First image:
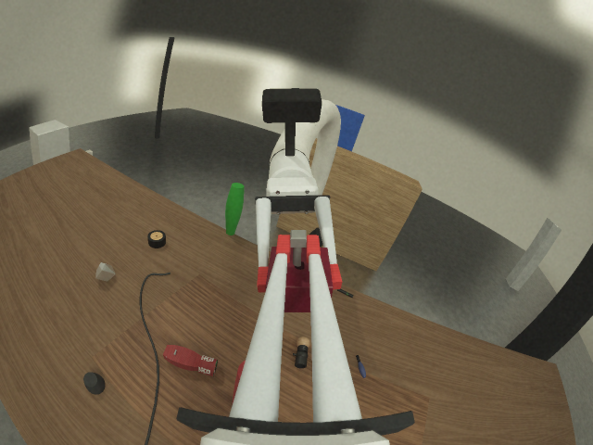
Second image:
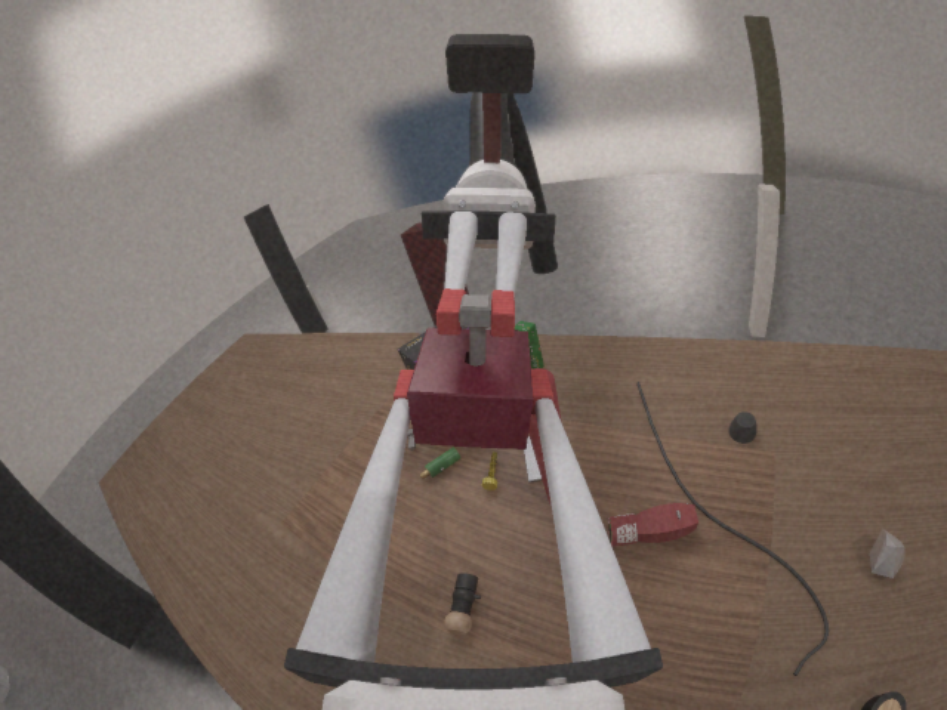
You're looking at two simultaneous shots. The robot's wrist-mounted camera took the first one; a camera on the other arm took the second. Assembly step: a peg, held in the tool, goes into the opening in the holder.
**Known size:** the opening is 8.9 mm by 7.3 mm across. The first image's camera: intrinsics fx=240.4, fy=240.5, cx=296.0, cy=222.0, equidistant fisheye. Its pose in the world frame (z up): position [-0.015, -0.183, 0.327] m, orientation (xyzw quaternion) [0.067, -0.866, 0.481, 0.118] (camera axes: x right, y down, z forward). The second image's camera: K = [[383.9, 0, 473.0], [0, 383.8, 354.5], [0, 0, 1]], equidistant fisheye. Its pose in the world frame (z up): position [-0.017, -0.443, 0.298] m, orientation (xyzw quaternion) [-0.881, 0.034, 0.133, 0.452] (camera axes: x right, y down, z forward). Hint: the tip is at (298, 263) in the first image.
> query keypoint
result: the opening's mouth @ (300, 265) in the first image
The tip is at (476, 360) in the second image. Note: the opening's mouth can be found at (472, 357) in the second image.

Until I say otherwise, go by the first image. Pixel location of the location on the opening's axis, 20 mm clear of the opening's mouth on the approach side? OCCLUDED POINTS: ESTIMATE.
(300, 244)
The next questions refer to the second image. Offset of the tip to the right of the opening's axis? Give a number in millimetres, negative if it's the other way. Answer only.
+1.5
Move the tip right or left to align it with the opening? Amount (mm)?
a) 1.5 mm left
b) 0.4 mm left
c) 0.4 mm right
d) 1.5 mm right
a
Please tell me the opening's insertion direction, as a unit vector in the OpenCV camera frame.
[0.00, 0.81, 0.59]
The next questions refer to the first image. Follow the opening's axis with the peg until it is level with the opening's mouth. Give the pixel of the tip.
(298, 263)
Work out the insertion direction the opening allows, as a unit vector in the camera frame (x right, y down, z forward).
[-0.01, 0.85, 0.53]
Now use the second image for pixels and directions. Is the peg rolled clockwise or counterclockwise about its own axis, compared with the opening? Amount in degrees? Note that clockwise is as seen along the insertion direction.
Unclear from this view: somewhere between 9° clockwise and 22° counterclockwise. A closer look or another angle would help.
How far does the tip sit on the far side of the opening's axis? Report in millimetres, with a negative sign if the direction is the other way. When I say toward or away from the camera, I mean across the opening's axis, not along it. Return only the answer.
-2.3
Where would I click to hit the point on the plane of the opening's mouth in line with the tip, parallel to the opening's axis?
(476, 360)
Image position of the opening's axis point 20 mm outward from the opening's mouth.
(472, 315)
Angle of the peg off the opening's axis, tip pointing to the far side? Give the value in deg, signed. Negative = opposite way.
0
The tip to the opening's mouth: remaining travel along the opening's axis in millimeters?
0.2 mm
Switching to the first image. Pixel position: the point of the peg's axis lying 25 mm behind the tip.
(298, 236)
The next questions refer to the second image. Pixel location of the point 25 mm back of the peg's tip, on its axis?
(475, 306)
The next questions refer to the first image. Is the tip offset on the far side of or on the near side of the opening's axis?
far side
